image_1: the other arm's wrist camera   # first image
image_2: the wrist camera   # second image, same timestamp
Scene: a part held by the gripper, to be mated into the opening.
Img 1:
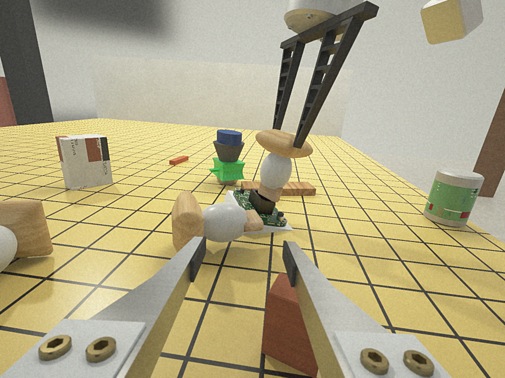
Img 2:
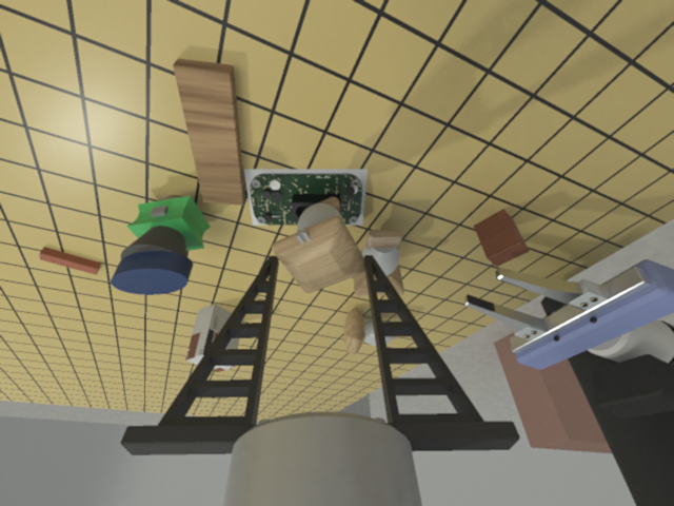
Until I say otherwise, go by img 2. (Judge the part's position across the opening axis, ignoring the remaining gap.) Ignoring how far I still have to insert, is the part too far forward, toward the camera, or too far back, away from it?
It's too far forward.

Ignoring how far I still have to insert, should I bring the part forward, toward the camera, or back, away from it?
I should bring it back.
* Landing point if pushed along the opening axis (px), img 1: [267, 197]

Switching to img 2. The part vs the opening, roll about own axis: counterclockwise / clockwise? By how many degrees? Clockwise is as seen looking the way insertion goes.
27° counterclockwise

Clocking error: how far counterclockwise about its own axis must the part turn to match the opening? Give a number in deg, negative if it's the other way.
-27

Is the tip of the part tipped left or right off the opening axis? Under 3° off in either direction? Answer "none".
none

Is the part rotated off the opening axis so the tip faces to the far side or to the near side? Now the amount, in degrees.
0°
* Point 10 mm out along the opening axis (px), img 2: [316, 220]
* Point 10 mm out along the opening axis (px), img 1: [265, 186]
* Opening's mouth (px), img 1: [262, 195]
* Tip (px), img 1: [267, 197]
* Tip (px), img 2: [321, 207]
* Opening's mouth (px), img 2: [316, 212]
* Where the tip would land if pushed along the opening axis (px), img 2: [321, 206]

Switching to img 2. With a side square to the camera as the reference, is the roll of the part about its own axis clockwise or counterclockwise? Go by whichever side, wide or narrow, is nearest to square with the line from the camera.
Counterclockwise
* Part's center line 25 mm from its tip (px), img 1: [275, 173]
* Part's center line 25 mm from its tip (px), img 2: [321, 227]

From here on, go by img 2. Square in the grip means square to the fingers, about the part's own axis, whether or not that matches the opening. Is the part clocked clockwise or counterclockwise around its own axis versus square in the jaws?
Counterclockwise
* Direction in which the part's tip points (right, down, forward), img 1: [-0.26, 0.92, 0.28]

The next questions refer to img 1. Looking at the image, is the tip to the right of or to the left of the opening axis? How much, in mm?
5.3 mm right

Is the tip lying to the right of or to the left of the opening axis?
Right
